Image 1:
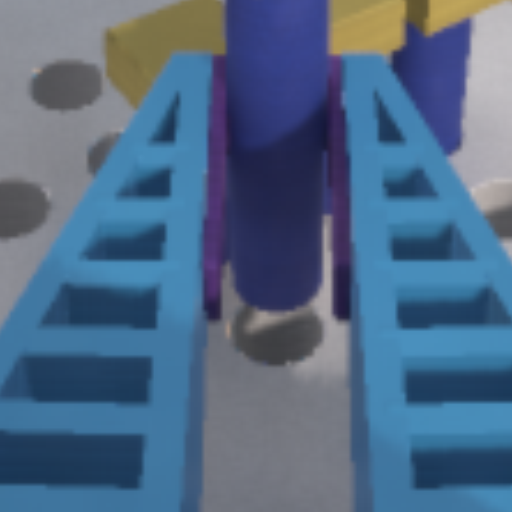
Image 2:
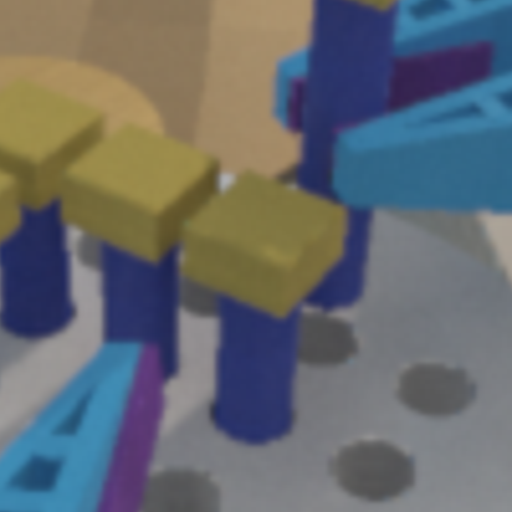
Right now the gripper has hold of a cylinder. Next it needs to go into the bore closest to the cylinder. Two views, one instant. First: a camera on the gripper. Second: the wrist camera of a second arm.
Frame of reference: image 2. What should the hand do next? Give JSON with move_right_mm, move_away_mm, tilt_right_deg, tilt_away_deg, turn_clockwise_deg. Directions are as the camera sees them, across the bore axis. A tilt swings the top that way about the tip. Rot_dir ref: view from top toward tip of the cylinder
{"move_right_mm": -0.2, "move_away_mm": -0.1, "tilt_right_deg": 0, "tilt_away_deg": 0, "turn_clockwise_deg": 0}
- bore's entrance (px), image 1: (277, 328)
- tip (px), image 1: (277, 278)
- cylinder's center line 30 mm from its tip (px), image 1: (277, 40)
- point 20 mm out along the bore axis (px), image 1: (277, 190)
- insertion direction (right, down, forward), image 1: [-0.01, 0.82, 0.58]
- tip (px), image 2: (326, 286)
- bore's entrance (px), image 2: (319, 338)
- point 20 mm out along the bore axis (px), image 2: (333, 202)
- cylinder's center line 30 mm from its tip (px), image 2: (349, 62)
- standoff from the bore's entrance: 7.9 mm
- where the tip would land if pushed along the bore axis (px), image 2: (321, 338)
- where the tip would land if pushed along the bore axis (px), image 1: (276, 330)
